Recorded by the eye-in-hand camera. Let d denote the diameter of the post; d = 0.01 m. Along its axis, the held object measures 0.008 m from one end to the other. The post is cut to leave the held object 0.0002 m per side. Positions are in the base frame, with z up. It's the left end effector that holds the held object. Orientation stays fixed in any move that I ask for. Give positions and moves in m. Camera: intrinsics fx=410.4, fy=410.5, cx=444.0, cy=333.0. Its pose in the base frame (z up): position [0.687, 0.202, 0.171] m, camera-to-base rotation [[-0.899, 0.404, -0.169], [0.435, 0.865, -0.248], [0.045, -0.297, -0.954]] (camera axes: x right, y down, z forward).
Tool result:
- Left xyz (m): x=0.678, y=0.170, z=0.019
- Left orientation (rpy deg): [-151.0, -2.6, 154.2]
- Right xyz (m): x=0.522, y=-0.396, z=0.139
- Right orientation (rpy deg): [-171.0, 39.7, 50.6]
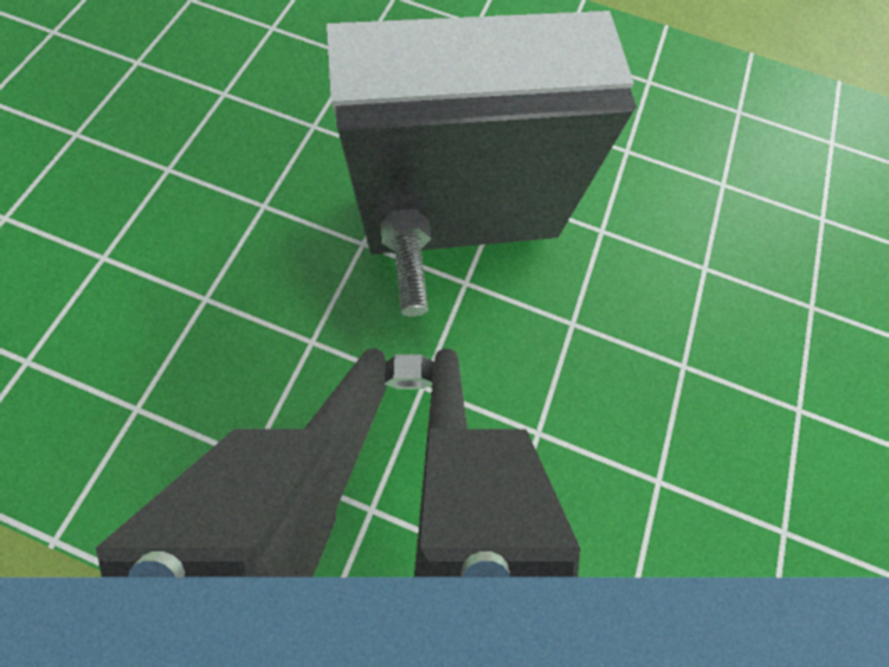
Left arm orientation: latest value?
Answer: [-151.0, -2.6, 154.2]
